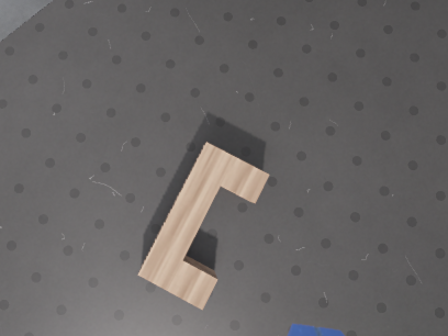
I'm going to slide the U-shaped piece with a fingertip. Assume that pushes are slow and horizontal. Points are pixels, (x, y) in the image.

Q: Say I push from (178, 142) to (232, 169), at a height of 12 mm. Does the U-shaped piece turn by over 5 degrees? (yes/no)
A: yes
